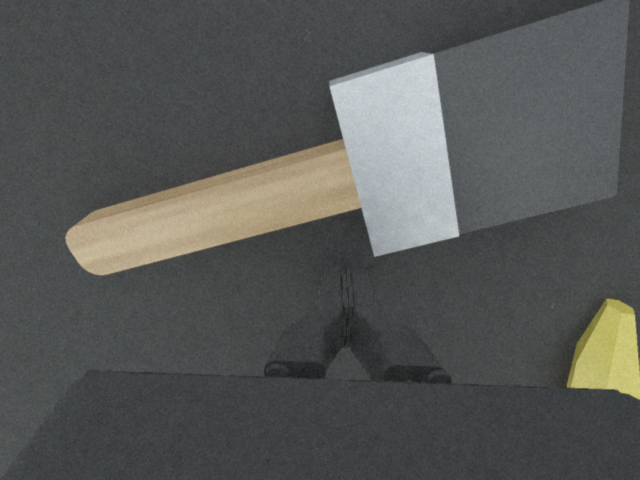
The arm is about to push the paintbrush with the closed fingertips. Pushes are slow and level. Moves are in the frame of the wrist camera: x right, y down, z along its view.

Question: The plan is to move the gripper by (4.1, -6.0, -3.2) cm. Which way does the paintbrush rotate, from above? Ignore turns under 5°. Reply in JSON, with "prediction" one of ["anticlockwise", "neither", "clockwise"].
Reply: {"prediction": "anticlockwise"}

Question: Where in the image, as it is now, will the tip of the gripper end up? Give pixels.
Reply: (507, 67)

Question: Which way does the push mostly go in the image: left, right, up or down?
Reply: up

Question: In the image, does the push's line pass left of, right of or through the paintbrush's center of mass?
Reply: Right of it
